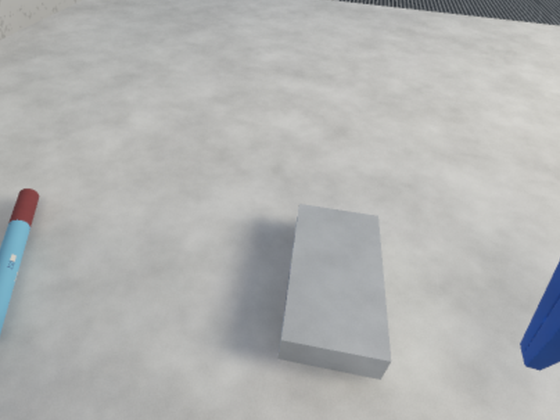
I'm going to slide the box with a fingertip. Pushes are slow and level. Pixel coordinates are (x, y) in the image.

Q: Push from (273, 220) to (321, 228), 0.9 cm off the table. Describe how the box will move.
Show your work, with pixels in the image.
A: In the image, it goes mostly right.
The center of mass is at (334, 278).
The push's line passes above the center of mass.
Pushing right, above the center of mass, turns it clockwise.
Answer: It slides, and turns clockwise by about 15° (seen from above).
